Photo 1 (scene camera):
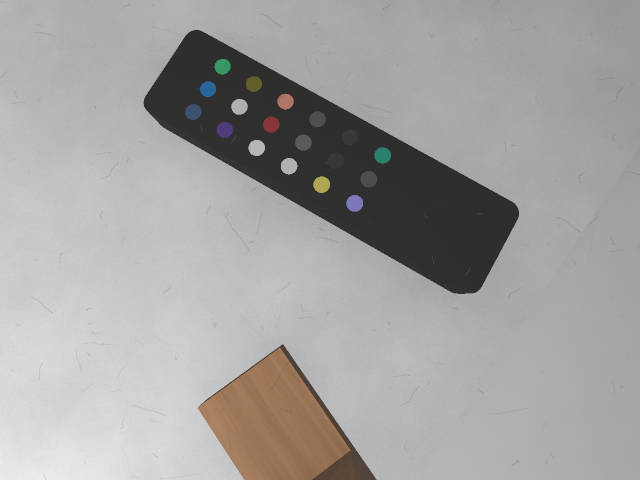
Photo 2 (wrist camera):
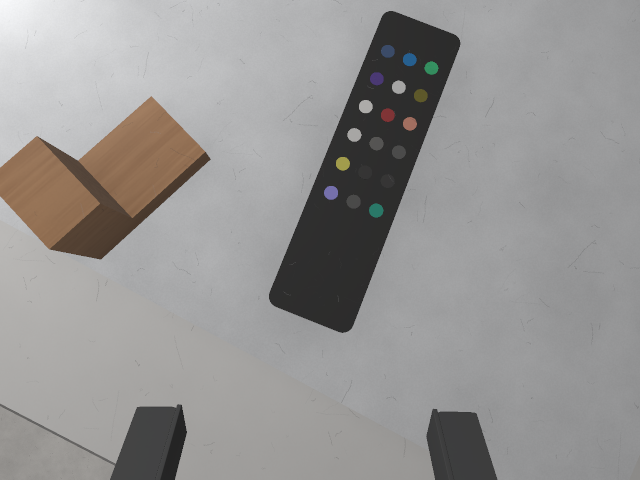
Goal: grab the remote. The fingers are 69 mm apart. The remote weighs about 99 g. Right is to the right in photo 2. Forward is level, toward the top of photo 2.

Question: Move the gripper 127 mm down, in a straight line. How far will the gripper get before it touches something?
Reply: About 111 mm

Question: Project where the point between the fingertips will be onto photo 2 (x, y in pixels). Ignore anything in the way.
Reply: (308, 363)
